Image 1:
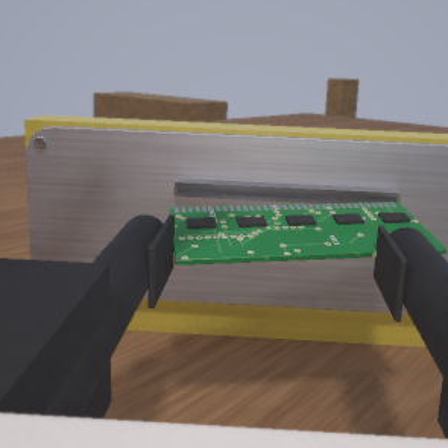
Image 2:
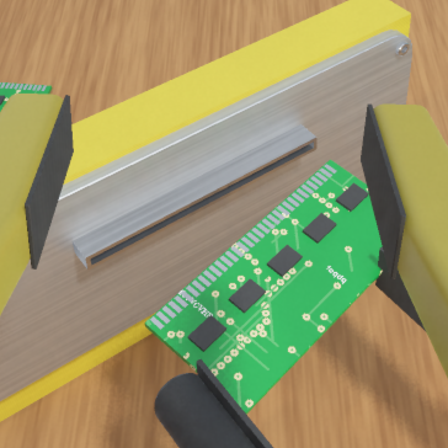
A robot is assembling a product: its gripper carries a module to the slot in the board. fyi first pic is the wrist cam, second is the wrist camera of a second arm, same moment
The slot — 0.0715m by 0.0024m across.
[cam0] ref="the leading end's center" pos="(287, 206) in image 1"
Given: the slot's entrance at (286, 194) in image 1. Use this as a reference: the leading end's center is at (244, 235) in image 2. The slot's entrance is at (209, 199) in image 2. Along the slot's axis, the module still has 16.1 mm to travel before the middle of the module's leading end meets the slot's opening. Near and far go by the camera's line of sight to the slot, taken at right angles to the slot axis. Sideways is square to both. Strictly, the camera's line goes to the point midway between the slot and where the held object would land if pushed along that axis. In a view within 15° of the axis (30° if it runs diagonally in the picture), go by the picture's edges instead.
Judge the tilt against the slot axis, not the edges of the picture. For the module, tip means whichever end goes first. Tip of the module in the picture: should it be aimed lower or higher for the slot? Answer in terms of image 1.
lower
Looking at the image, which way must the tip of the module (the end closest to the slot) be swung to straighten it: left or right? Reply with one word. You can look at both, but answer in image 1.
right
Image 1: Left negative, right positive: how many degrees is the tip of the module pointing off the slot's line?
-12°
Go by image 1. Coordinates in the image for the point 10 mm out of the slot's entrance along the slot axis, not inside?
(287, 202)
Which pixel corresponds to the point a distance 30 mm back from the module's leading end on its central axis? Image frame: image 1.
(315, 254)
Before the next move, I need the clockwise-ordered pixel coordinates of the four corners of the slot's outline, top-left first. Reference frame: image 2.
(92, 257), (311, 142), (311, 149), (94, 264)
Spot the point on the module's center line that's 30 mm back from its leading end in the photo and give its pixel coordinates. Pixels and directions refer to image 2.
(337, 308)
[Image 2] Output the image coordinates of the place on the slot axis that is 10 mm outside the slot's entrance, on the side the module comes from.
(231, 221)
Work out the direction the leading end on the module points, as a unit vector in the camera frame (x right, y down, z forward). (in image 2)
[-0.74, -0.55, 0.40]
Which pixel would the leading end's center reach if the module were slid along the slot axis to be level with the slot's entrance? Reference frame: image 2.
(209, 199)
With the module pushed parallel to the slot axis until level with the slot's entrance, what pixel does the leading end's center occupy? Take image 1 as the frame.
(286, 194)
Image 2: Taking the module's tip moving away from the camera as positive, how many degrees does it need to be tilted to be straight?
14°
